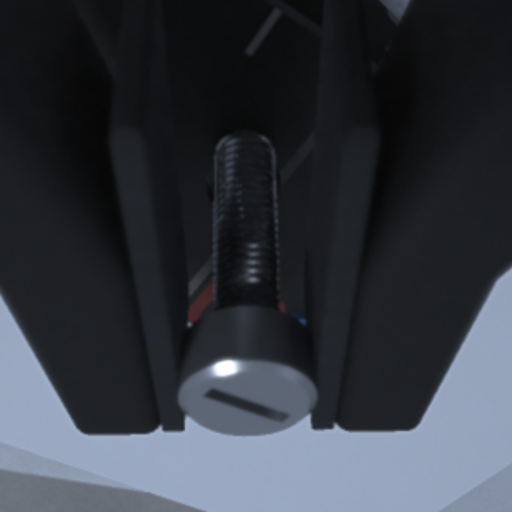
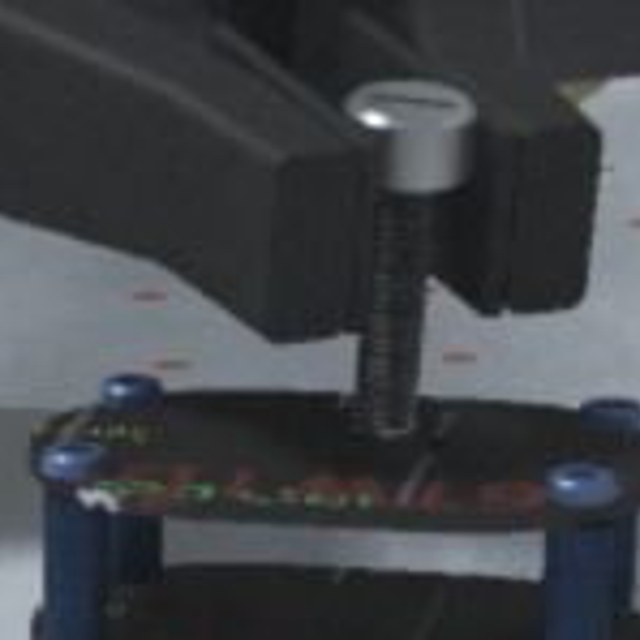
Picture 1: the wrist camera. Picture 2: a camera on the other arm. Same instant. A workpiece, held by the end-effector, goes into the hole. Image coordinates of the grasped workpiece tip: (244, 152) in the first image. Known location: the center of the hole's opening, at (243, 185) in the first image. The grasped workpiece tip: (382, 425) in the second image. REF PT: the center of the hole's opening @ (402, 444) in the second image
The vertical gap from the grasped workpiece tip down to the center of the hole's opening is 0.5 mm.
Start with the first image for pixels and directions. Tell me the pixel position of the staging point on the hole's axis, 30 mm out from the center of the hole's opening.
(251, 470)

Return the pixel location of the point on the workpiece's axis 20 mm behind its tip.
(247, 351)

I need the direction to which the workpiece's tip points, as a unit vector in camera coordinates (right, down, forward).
[-0.01, -0.86, 0.51]

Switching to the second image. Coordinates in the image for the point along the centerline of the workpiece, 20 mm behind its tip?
(406, 162)

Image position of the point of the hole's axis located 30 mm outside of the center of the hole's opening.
(417, 24)

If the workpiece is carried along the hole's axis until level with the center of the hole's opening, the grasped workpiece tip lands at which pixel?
(382, 432)

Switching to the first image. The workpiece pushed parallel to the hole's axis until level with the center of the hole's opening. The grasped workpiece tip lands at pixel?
(244, 149)

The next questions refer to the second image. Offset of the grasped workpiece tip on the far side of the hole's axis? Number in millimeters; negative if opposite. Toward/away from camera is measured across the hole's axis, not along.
3.3

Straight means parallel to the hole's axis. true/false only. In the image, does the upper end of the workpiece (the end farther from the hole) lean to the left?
false

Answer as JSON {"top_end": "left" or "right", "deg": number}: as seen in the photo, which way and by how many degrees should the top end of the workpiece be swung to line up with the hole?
{"top_end": "left", "deg": 3.1}

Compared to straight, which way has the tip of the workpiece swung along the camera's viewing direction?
Away from the camera

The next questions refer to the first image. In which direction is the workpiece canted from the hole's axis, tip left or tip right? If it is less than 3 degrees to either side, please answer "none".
none
